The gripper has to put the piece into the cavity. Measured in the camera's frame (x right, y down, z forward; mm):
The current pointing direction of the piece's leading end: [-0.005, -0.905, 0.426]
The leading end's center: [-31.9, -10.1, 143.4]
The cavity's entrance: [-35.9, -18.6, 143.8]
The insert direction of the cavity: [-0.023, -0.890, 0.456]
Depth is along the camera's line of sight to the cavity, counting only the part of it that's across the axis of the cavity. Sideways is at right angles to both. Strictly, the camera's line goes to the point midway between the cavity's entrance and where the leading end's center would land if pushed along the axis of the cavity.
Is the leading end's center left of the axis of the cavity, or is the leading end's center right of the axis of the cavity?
right
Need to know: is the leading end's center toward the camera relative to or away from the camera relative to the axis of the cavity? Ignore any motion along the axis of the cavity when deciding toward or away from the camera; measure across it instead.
away
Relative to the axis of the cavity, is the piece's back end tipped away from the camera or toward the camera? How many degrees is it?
away, 2°
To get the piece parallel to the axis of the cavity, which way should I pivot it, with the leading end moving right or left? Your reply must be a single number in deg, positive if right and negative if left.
-1
